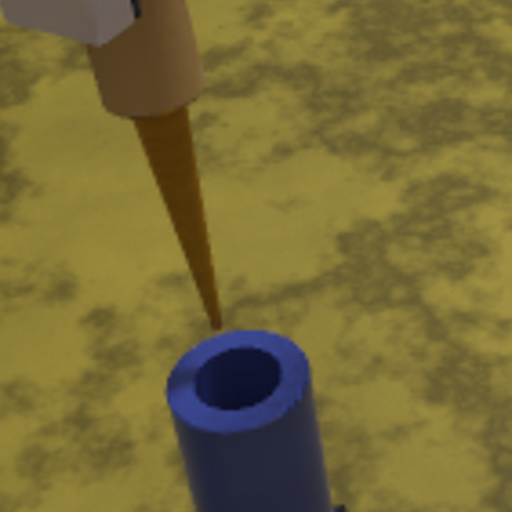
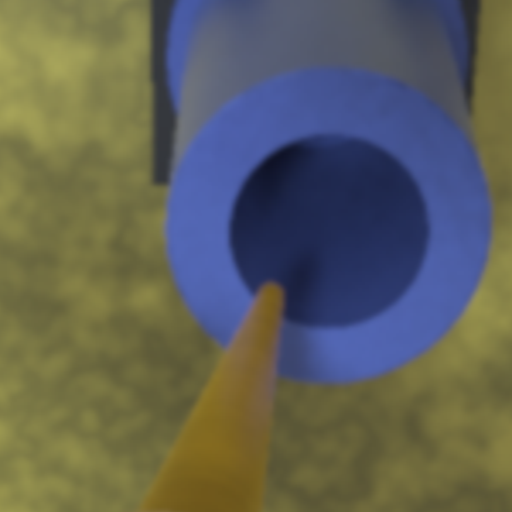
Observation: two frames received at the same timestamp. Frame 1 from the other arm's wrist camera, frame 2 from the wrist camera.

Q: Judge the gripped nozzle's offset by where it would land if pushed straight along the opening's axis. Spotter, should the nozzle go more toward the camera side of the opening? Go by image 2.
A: Yes
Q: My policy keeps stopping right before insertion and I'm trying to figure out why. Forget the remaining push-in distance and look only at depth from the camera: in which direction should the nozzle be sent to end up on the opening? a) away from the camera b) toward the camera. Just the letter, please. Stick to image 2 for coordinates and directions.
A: b
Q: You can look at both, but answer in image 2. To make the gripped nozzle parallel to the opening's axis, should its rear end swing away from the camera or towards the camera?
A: Towards
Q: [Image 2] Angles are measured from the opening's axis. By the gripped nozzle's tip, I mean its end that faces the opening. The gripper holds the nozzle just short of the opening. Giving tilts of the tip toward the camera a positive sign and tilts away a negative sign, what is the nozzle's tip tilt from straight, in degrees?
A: +2°
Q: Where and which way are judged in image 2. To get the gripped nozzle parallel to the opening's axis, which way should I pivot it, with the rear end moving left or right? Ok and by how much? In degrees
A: 8° right
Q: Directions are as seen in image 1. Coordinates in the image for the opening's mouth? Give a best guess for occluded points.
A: (237, 377)
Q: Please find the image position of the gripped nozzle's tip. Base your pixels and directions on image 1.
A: (217, 327)
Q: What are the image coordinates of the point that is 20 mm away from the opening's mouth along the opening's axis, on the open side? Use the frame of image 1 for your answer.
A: (222, 300)
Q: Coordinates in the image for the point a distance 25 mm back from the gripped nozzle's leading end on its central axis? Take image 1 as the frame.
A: (187, 216)
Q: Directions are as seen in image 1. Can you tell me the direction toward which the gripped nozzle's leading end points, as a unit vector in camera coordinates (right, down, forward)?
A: [0.14, 0.87, 0.47]
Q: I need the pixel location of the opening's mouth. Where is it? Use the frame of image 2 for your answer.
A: (328, 234)
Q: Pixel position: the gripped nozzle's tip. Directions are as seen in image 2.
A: (271, 295)
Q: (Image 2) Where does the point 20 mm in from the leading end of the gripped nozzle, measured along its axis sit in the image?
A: (235, 409)
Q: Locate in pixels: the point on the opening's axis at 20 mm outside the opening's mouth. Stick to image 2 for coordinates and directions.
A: (335, 327)
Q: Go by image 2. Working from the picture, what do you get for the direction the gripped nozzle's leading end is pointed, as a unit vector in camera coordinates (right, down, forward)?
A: [0.13, -0.59, 0.80]
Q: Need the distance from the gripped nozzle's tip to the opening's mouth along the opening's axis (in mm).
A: 9.5
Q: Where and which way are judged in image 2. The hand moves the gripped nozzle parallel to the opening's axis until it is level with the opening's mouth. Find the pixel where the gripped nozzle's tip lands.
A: (271, 252)
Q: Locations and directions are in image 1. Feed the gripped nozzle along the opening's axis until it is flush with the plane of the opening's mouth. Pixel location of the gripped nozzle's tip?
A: (225, 363)
